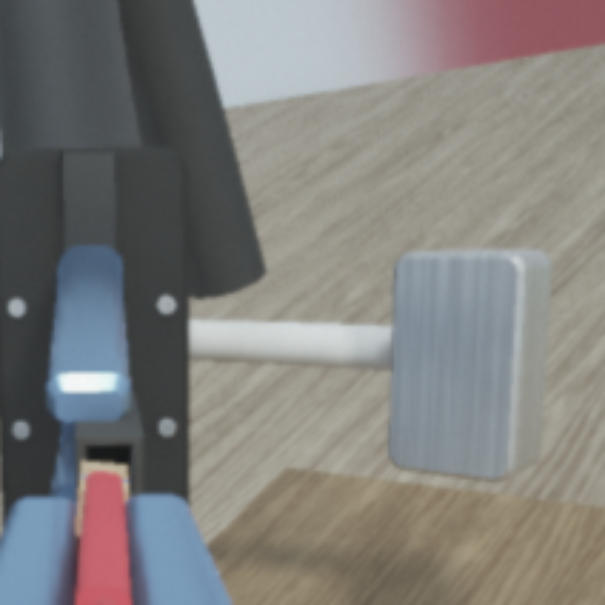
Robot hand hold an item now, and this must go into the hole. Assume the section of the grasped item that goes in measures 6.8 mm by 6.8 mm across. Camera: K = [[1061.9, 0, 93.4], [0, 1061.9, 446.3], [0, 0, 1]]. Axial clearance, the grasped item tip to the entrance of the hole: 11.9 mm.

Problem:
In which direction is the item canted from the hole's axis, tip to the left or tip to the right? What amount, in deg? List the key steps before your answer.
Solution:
Tip at (102, 484)
30 mm back along its center line: (101, 547)
If it were straight, that would be at (102, 542)
The difference has a component of 1.7 px to the left
At about 8.14 px/mm, that's 1.7 / 8.14 = 0.2 mm
Its tail end leans asin(0.2 / 30) = 0° that way
Answer: 0 deg
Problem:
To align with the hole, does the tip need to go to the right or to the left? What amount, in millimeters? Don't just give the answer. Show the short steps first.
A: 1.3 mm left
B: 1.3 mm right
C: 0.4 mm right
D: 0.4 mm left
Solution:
Tip at (102, 484), hole at (109, 469)
Gap along the axis ≈ 11.9 mm
Pushed straight in, it lands at (101, 467)
Its miss has a component of 8.0 px to the left
Scale that way ≈ 6.19 px/mm
Offset = 8.0 / 6.19 = 1.3 mm
Answer: B
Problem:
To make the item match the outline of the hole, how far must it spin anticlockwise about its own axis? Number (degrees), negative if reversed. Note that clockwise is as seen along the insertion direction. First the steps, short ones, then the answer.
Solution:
Across its tip, its midline runs from (79, 482) to (124, 486)
Matched to the hole, that would run from (79, 485) to (124, 484)
So it's rolled about 7° clockwise
Answer: 7
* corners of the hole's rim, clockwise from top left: (85, 446), (133, 445), (133, 492), (86, 492)
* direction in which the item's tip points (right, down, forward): [0.01, -0.22, 0.97]
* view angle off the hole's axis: 13 deg
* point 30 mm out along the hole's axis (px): (112, 519)
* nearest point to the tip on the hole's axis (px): (110, 487)
